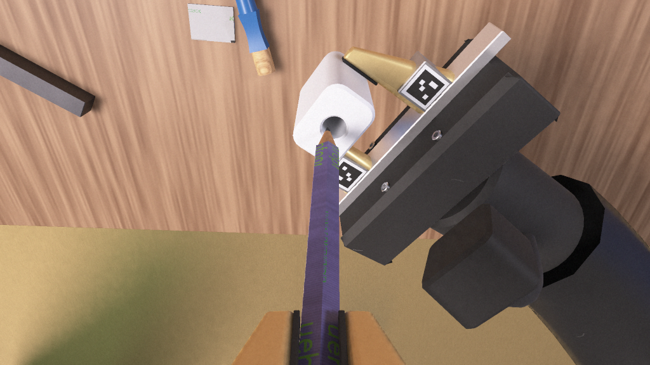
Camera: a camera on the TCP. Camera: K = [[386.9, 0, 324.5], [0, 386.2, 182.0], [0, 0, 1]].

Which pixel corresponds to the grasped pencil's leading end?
(327, 128)
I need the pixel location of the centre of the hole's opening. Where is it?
(334, 128)
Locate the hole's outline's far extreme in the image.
(334, 139)
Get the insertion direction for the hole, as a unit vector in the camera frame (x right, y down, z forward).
[0.01, -0.56, 0.83]
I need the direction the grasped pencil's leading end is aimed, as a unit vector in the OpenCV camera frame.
[0.03, -0.60, 0.80]
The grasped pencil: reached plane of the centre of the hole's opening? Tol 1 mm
yes
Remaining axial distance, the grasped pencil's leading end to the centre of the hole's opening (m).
0.0002 m
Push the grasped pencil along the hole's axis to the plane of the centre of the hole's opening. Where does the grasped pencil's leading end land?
(327, 128)
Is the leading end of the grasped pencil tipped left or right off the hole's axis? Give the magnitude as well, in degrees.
right, 1.1°
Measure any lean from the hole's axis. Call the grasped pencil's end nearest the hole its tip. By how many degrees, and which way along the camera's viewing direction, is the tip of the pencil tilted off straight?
3.2° toward the camera
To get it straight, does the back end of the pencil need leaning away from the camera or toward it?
Toward the camera
